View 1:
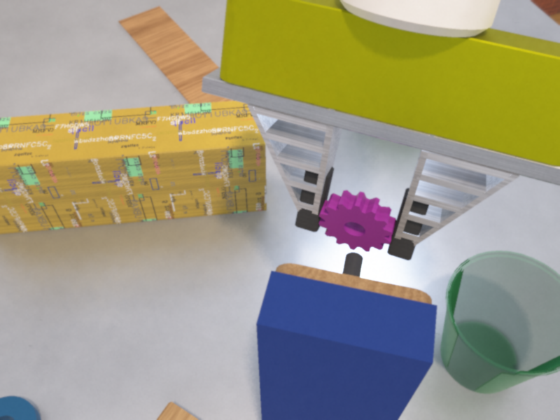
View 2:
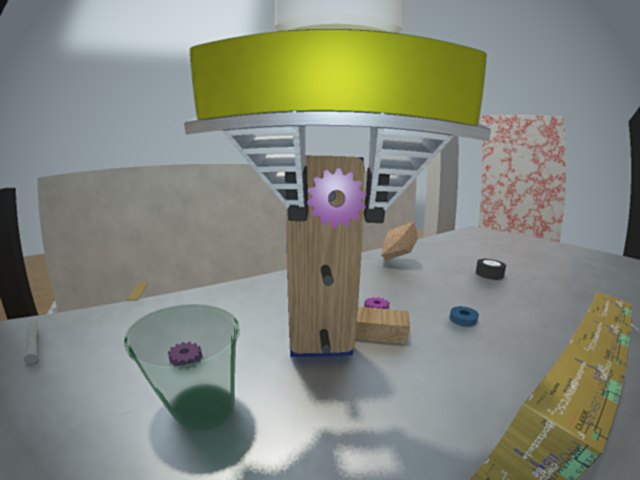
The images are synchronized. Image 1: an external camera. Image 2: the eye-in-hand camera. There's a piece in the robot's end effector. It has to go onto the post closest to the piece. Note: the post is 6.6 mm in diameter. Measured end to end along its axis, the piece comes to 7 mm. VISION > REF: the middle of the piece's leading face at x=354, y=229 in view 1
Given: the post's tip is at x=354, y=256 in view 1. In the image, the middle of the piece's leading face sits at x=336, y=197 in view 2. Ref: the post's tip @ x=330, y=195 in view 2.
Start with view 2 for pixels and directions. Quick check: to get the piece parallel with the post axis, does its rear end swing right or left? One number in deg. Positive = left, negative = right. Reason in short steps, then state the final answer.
Leading end at x=336, y=197
10 mm back along its center line: x=336, y=198
If it were straight, that would be at x=339, y=198
The difference has a component of 2.5 px left
At about 2.12 px/mm, that's 2.5 / 2.12 = 1.2 mm
Its rear end leans asin(1.2 / 10) = 7° that way, so its leading end points right
So: -7
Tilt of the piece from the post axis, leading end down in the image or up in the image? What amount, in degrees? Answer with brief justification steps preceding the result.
Leading end at x=336, y=197
10 mm back along its center line: x=336, y=198
If it were straight, that would be at x=339, y=198
The difference has a component of 0.2 px up in the image
At about 2.13 px/mm, that's 0.2 / 2.13 = 0.1 mm
Its rear end leans asin(0.1 / 10) = 1° that way, so its leading end points down in the image
So: 1 degree down
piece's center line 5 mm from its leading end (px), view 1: x=357, y=219
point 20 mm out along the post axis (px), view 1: x=362, y=213
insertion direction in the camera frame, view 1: [-0.23, 0.78, -0.58]
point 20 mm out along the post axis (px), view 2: x=334, y=197
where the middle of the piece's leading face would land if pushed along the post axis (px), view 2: x=333, y=196
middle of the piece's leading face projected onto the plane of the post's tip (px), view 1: x=349, y=255
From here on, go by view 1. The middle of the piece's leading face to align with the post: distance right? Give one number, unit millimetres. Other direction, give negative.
+1.9
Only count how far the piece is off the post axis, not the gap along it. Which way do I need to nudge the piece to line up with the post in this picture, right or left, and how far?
Right, 1.9 mm
